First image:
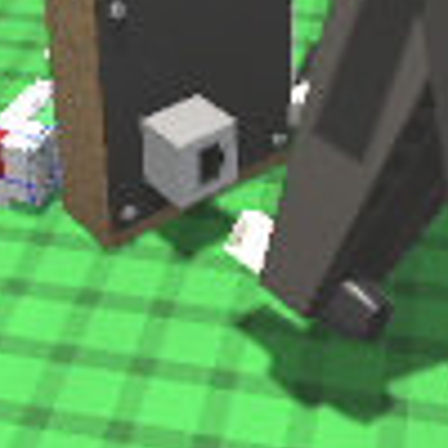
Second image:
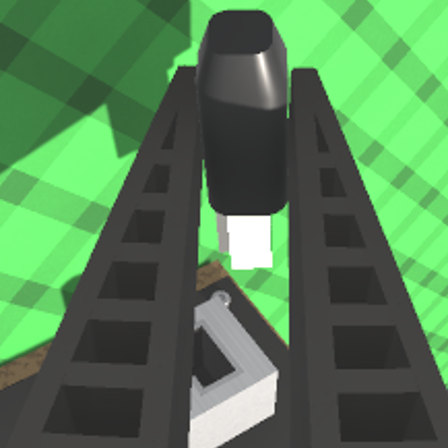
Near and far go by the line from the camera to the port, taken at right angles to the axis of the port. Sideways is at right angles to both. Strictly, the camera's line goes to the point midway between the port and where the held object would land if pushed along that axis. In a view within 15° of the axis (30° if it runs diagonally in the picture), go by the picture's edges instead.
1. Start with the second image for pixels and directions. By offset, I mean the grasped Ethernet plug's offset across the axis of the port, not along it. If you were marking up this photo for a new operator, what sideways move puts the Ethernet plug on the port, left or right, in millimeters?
Left, 9.0 mm
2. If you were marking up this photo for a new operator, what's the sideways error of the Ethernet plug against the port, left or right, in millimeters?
Right, 9.0 mm
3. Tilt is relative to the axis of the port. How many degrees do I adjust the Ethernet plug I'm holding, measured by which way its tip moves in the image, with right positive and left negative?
-3°
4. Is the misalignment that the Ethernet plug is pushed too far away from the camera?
Yes
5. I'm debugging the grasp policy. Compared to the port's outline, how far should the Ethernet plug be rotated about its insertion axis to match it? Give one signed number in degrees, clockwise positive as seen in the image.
-35°
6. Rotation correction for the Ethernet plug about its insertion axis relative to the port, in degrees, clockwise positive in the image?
-35
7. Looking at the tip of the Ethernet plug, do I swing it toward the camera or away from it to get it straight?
Toward
